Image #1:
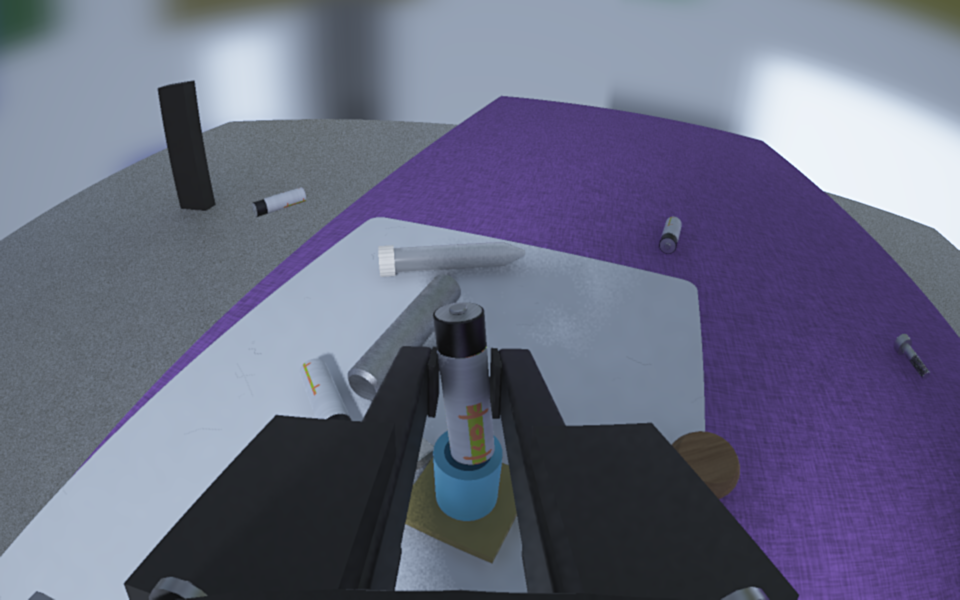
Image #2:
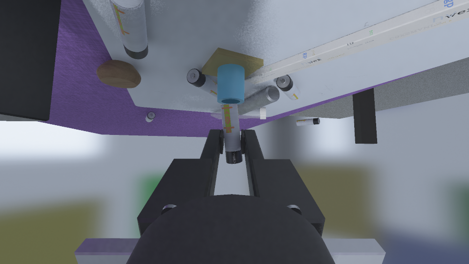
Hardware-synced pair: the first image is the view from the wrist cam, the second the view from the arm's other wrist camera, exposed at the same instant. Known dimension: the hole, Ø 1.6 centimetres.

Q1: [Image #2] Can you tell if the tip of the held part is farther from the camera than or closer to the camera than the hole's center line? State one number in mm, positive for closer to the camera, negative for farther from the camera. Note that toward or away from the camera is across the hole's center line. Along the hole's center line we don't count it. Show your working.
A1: Image #2: leading end at (228, 104), hole at (230, 101)
Image #1: leading end at (472, 450), hole at (467, 451)
Let g be the gap along the axis, d the offset away from image #2's camera, and s the offset to the right in image #2
s ≈ -1.6 mm
In image #2 it looks 2.2 mm out along the axis: 0.97 g + 0.25 d = 2.2
In image #1 it looks 0.4 mm out along the axis: 0.6 g + 0.8 d = 0.4
Solving: g = 2.7 mm, d = -1.5 mm
Answer: 1.5
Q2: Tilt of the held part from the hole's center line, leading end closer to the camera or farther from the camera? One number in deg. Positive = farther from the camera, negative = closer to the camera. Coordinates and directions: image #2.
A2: -12
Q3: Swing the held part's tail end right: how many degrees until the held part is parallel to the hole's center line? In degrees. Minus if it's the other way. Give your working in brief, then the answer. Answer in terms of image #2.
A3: Leading end at (228, 104)
50 mm back along its center line: (234, 161)
If it were straight, that would be at (228, 164)
The difference has a component of 6.3 px right
At about 1.18 px/mm, that's 6.3 / 1.18 = 5.3 mm
Its tail end leans asin(5.3 / 50) = 6° that way, so its leading end points left
Answer: -6
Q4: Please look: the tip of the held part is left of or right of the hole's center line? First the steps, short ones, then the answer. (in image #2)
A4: Leading end at (228, 104), hole at (230, 101)
Gap along the axis ≈ 2.7 mm
Pushed straight in, it lands at (228, 101)
Its miss has a component of 1.8 px left
Scale that way ≈ 1.18 px/mm
Offset = 1.8 / 1.18 = 1.5 mm
Answer: Left
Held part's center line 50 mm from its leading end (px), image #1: (458, 311)
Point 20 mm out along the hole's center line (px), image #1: (469, 412)
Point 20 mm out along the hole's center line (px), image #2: (230, 124)
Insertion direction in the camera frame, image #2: [0.01, -1.00, 0.10]
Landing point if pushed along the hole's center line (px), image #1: (472, 455)
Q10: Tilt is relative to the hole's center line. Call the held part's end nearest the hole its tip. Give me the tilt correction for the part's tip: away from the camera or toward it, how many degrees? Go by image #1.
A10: Away from the camera, 12°
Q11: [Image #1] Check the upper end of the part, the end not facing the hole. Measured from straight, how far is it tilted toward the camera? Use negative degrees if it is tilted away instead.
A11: -12°
